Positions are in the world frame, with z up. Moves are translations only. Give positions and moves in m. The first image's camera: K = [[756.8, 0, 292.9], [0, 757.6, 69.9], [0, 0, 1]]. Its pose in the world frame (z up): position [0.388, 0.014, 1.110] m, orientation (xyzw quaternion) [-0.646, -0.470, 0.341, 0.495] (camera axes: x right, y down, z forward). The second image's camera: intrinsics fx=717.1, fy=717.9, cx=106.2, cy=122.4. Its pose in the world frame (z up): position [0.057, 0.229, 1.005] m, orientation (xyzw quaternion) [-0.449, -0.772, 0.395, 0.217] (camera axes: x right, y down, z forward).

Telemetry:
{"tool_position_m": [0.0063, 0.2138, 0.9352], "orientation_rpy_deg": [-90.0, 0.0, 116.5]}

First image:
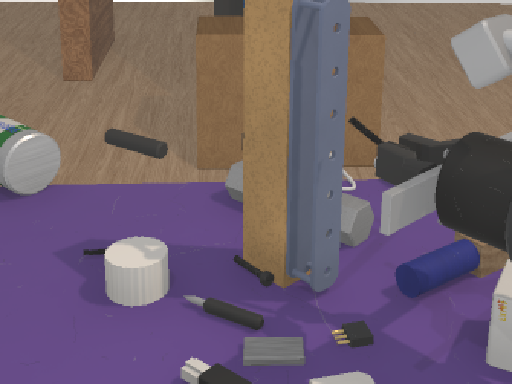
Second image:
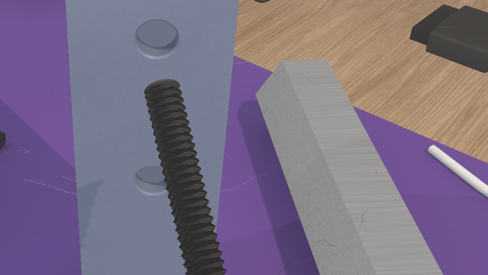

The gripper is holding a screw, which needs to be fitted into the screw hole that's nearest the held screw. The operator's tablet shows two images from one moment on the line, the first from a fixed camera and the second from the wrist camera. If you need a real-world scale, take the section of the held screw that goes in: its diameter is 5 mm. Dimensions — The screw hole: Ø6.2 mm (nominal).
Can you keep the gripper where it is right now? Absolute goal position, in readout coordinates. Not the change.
[0.0063, 0.2138, 0.9352]
